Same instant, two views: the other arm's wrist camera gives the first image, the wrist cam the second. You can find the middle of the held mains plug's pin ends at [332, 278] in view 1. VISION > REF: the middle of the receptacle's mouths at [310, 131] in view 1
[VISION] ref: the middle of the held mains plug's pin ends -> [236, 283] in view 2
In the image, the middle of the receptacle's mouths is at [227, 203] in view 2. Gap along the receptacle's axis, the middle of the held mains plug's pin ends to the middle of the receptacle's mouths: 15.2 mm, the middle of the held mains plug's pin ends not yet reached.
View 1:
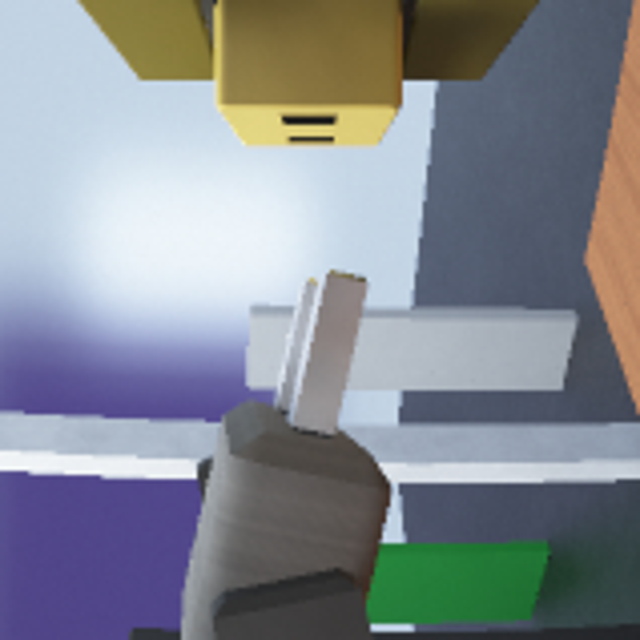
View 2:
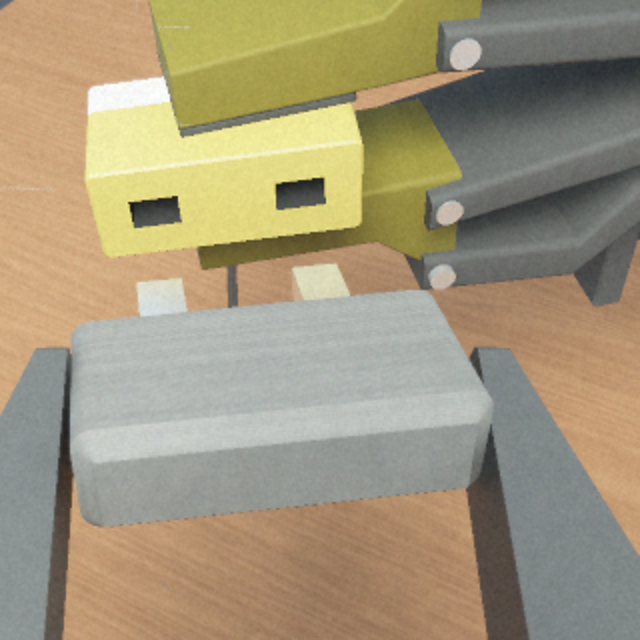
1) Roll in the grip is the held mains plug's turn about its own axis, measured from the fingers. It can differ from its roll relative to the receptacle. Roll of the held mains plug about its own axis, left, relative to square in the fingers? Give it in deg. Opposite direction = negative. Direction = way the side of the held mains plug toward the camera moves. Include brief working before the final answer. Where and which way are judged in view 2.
Across its leading end, its midline runs from [137, 293] to [334, 274]
Square in the fingers, that would run from [137, 288] to [334, 278]
So it's rolled about 3° left
Final answer: +3
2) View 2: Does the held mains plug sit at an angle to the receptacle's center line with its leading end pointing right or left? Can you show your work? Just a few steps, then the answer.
Leading end at [236, 283]
30 mm back along its center line: [270, 412]
If it were straight, that would be at [254, 453]
The difference has a component of 19.9 px right
At about 8.36 px/mm, that's 19.9 / 8.36 = 2.4 mm
Its rear end leans asin(2.4 / 30) = 5° that way, so its leading end points left
Final answer: left
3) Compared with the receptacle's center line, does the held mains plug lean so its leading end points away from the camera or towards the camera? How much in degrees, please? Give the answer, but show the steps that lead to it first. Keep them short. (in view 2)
If it were straight, the held mains plug would be seen about 44° from end-on
It's seen about 31° from end-on
Its rear end leans 44 - 31 = 13° towards the camera, so its leading end points away from the camera
Final answer: away, 13°
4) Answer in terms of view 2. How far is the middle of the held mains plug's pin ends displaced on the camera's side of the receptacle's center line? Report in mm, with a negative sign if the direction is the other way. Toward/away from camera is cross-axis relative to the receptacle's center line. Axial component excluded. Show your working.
View 2: leading end at [236, 283], receptacle at [227, 203]
View 1: leading end at [332, 278], receptacle at [310, 131]
Let g be the gap along the axis, d the offset away from view 2's camera, and s the offset to the right in view 2
s ≈ 0.1 mm
In view 2 it looks 11.3 mm out along the axis: 0.63 g + 0.78 d = 11.3
In view 1 it looks 15.1 mm out along the axis: 1.0 g - 0.1 s = 15.1
Solving: g = 15.1 mm, d = 2.3 mm
Final answer: -2.3
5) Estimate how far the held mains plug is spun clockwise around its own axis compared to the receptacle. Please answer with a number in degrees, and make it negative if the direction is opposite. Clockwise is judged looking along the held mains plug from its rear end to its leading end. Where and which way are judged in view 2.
+5
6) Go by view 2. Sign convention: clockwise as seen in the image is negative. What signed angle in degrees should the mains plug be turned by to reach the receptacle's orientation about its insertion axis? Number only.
5
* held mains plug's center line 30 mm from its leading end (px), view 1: [268, 561]
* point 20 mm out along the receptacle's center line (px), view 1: [310, 325]
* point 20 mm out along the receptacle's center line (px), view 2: [237, 296]
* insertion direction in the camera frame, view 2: [-0.05, -0.76, 0.64]
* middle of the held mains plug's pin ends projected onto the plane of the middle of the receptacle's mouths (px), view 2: [229, 214]
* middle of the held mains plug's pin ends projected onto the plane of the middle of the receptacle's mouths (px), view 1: [331, 131]
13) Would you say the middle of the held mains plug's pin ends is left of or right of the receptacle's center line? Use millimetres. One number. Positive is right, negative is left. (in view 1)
+2.2
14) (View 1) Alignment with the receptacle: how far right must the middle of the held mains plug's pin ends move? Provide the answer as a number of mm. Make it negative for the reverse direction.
-2.2
